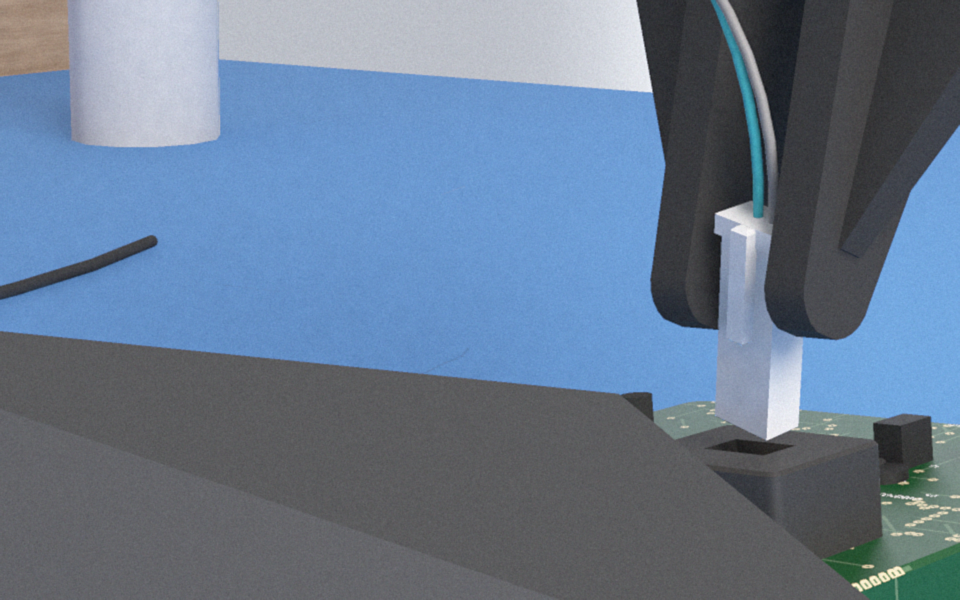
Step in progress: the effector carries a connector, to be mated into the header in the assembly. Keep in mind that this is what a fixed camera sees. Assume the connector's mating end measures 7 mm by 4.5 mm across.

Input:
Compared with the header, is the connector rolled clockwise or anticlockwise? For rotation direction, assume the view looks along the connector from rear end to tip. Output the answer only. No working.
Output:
clockwise
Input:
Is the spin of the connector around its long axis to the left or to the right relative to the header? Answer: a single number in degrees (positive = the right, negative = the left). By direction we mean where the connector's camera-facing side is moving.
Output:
-5
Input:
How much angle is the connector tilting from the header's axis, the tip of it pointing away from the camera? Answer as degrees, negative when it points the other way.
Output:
17
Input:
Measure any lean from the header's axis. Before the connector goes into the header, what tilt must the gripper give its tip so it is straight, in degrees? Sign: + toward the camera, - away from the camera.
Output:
+17°
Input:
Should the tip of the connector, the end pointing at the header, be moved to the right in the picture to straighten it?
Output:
Yes
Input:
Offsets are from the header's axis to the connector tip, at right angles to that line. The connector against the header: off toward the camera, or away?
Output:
toward the camera
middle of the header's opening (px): (749, 447)
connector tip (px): (756, 423)
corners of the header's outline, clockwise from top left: (703, 448), (736, 438), (796, 445), (763, 455)
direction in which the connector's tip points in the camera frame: [0.01, 0.91, 0.41]
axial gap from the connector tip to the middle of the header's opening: 2.6 mm
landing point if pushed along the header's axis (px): (757, 449)
